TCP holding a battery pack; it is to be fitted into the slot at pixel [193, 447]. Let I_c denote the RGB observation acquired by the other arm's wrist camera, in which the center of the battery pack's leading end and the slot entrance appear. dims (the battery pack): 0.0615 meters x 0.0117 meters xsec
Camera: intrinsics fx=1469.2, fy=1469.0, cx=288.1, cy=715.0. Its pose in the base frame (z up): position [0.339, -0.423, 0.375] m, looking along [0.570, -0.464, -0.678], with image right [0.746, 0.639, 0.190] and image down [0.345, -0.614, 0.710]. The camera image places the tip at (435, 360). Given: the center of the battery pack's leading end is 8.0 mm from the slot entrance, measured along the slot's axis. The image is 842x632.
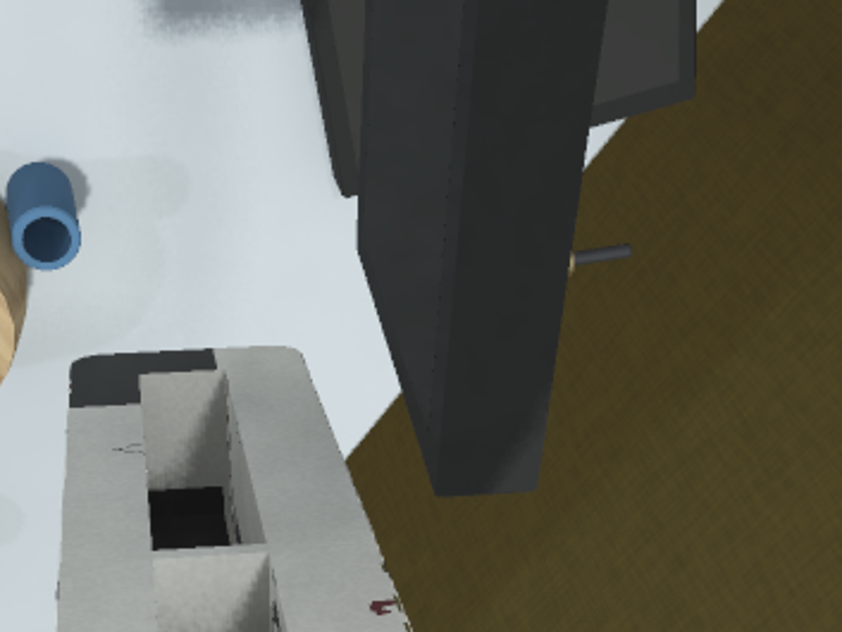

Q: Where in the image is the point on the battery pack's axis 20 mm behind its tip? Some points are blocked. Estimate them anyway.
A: (447, 210)
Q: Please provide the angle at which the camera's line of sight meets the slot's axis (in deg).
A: 70
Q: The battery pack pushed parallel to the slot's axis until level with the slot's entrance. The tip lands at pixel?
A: (433, 420)
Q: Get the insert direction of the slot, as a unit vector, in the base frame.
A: [0.60, -0.75, 0.27]
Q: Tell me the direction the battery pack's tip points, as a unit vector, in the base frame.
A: [0.64, -0.77, 0.05]
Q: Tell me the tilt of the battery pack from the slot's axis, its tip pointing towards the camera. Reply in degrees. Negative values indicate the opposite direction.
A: -13
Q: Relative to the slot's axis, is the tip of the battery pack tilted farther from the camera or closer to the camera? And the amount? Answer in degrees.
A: 13° farther
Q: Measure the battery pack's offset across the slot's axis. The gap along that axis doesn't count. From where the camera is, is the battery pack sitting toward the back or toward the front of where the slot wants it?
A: back
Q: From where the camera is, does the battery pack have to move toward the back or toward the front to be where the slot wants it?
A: front
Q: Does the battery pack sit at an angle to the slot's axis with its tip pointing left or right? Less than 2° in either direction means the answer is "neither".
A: neither
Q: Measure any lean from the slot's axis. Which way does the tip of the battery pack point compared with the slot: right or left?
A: Left
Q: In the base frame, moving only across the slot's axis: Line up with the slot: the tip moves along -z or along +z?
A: +z
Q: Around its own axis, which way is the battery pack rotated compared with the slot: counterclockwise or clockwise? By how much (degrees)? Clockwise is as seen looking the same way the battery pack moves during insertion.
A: 0°
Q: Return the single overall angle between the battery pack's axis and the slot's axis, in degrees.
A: 13
